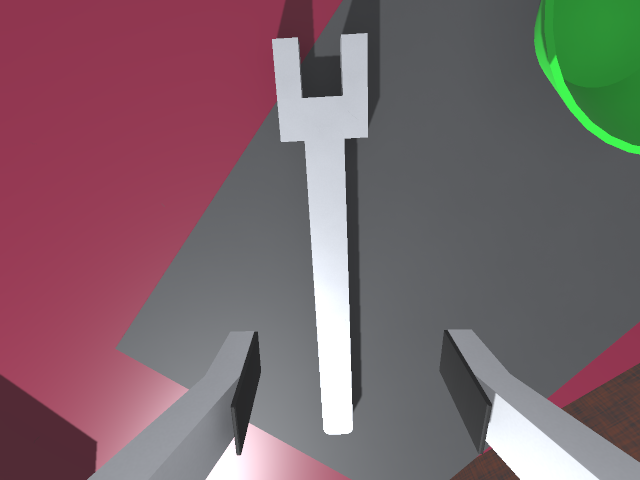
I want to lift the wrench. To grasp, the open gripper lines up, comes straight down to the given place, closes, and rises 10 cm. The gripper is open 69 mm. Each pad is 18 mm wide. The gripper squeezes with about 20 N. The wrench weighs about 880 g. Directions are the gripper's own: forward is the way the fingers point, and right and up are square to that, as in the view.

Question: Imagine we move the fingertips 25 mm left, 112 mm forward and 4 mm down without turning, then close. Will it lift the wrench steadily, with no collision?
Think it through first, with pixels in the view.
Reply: Open fingertips: (251, 255) and (351, 254)
Their height above the table: 9 mm
Way in: clear.
The fingers overlap it by 5 mm from their tips.
Width at the pads: 24 mm
Once gripped, the pads press on it head-on.
Weight: about 880 g
Center of mass: (329, 252), 1 mm horizontally from the middle of where it's gripped
The pads can hold that.
Answer: Yes.

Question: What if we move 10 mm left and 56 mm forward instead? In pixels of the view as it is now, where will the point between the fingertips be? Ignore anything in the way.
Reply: (322, 285)

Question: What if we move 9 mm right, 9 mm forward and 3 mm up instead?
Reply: (371, 330)

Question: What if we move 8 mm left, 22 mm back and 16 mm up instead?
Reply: (331, 352)

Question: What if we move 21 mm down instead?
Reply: (349, 394)
